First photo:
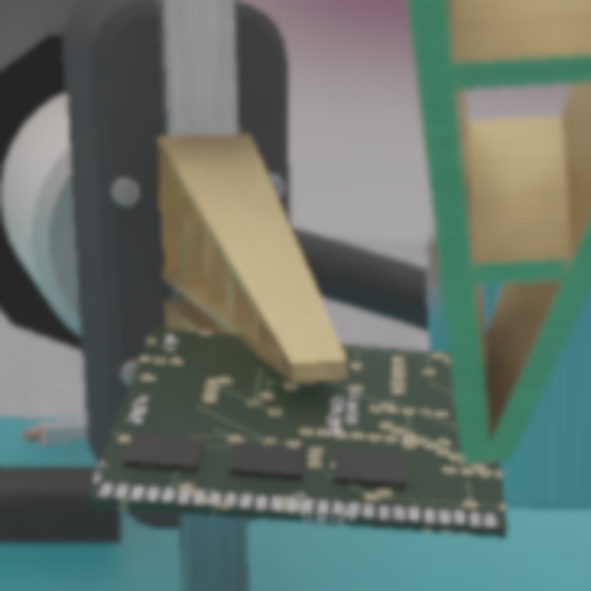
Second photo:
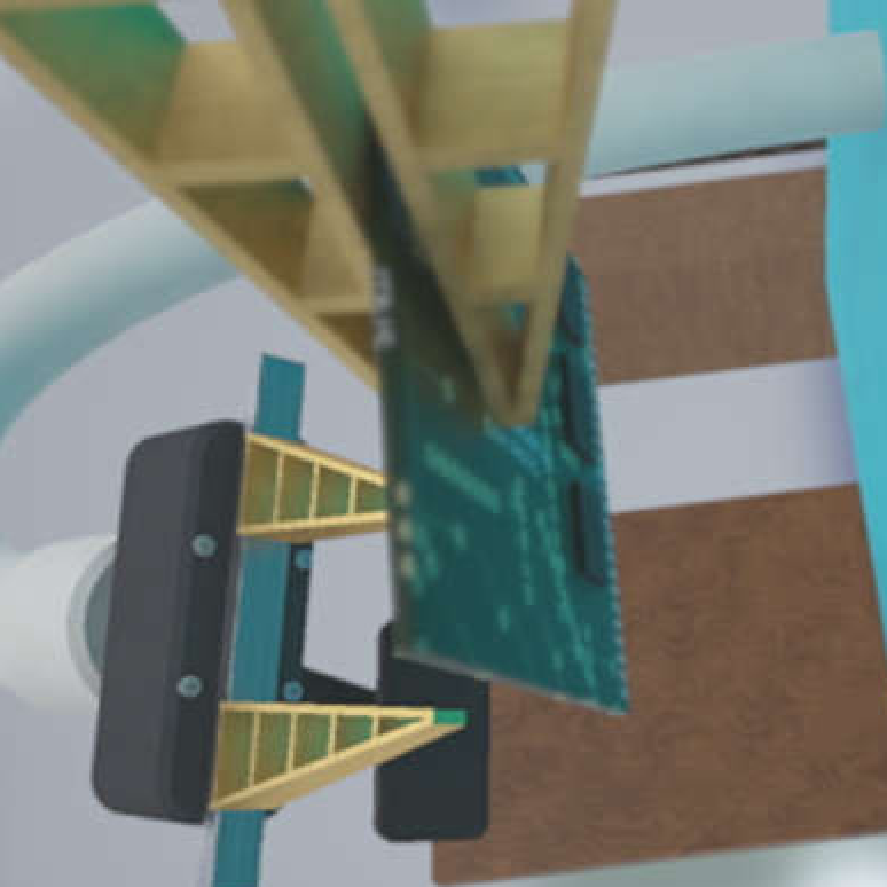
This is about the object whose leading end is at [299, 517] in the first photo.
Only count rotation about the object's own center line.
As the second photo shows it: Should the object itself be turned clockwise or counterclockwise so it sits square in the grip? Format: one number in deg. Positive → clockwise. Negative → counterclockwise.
+4.2
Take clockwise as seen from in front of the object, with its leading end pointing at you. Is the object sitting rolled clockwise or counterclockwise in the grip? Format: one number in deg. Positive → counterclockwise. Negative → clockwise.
-4.2
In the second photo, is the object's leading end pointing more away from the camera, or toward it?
Away
